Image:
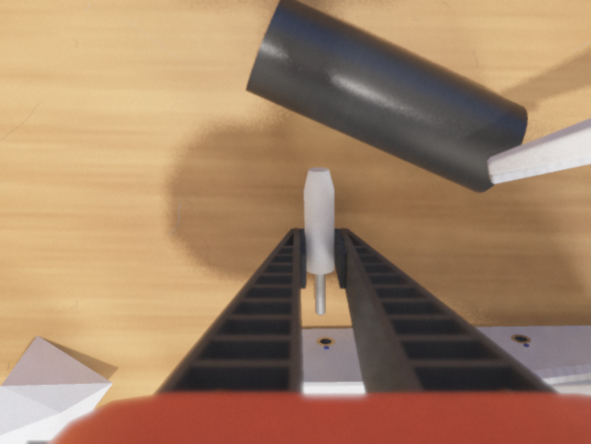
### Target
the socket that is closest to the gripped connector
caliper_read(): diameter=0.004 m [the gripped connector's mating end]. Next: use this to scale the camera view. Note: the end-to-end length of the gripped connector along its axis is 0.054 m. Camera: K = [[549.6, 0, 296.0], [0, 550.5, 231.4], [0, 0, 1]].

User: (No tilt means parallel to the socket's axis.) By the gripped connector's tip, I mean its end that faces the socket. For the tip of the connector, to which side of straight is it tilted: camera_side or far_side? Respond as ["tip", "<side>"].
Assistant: ["tip", "far_side"]
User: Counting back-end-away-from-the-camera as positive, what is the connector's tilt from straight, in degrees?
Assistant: -3 degrees
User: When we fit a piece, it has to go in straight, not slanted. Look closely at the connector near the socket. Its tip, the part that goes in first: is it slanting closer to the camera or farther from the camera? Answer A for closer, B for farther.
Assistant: B
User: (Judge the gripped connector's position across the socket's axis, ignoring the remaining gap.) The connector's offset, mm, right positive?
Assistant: -2 mm
